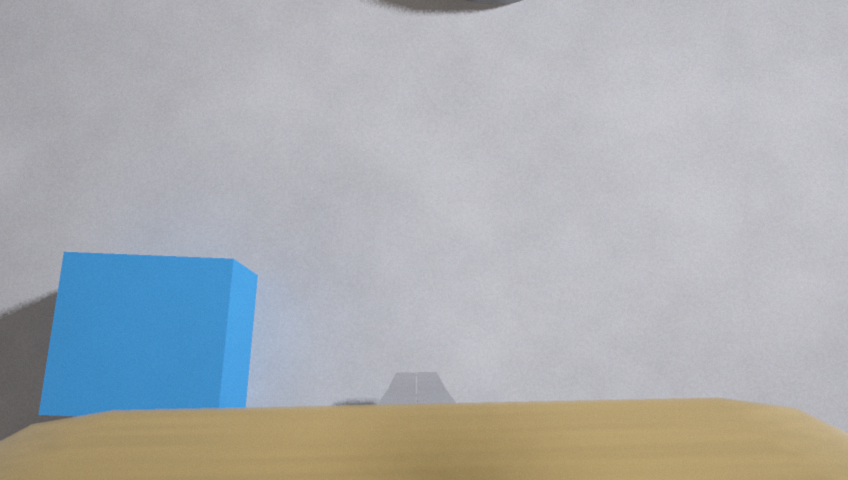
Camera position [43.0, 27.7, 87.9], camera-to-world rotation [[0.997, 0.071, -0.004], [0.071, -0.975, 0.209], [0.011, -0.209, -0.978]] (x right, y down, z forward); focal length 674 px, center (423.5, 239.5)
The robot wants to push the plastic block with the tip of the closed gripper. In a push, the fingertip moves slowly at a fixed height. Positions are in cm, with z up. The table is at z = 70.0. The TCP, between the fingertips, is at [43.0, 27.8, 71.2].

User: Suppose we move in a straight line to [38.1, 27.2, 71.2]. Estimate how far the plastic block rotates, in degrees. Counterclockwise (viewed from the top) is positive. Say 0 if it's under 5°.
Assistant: -18

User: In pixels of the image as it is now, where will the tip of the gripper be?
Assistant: [214, 391]

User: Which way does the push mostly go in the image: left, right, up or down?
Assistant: left

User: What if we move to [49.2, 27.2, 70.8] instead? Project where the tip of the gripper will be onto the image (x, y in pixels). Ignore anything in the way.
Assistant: [665, 422]

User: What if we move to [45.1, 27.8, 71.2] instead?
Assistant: [503, 386]

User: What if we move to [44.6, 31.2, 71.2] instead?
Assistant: [491, 249]

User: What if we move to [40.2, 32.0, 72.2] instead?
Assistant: [312, 191]
